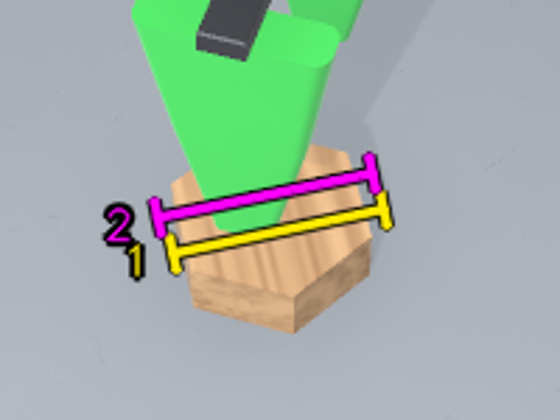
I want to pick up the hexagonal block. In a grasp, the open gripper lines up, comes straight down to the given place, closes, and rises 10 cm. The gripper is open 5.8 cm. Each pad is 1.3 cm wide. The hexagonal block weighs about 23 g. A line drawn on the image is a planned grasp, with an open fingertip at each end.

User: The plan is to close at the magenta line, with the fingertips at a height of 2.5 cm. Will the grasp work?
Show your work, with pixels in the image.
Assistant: Open fingertips: [157, 217] and [372, 173]
Way in: clear.
Between the pads: nothing. They close 0.6 cm short of it.
Answer: No.
